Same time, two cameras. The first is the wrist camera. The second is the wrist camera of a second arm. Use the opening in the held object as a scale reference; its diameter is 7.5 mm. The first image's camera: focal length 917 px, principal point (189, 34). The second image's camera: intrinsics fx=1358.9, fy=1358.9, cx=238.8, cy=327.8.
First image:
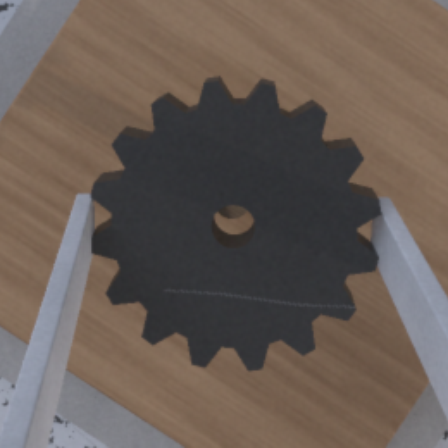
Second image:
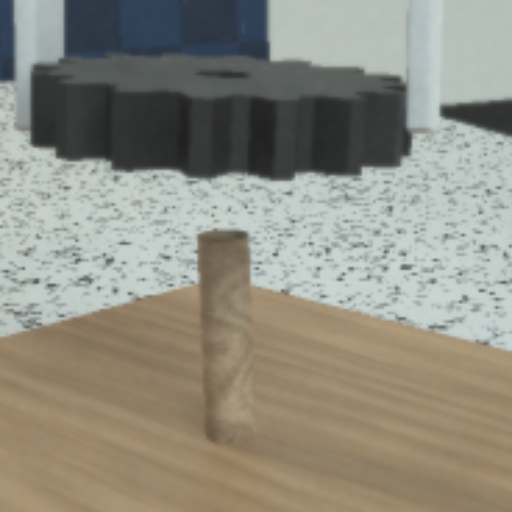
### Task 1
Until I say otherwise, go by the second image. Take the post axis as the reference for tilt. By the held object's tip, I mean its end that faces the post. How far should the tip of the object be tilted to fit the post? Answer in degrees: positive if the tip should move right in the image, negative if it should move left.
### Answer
+4°

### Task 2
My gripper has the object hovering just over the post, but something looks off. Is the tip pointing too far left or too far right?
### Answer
Too far left.

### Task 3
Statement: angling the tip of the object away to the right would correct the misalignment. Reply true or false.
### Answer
true
